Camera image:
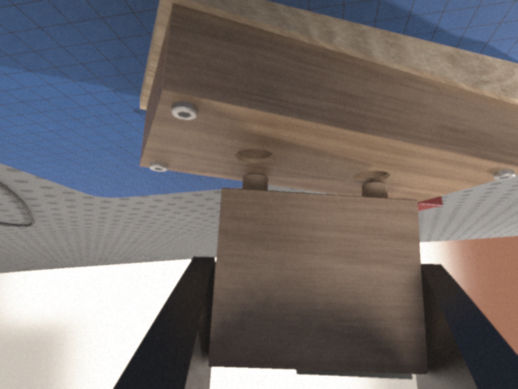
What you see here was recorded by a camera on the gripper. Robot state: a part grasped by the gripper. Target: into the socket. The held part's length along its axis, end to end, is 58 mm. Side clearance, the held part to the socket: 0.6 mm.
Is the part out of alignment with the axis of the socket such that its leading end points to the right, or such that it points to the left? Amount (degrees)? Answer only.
Right, 1°
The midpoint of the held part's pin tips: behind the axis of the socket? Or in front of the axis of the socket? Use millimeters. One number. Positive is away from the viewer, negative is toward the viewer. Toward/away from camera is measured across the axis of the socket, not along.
12.5
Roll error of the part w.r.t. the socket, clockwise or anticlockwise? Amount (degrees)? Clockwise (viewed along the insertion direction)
Anticlockwise, 17°
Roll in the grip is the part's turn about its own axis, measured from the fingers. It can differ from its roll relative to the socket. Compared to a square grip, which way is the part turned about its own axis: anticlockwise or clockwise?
Clockwise
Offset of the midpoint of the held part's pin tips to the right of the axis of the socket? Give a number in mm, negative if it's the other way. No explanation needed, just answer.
-0.4
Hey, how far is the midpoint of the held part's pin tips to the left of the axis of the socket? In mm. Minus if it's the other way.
0.4
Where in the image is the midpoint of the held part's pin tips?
[315, 180]
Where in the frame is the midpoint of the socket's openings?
[316, 166]
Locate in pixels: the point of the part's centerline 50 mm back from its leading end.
[313, 338]
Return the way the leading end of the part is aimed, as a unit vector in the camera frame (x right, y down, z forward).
[0.05, -0.97, 0.26]
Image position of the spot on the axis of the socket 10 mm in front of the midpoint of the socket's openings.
[317, 198]
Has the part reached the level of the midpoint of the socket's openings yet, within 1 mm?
Yes
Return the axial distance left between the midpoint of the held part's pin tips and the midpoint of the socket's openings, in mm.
0.5 mm
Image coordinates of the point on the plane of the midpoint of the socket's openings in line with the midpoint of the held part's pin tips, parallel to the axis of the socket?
[315, 178]
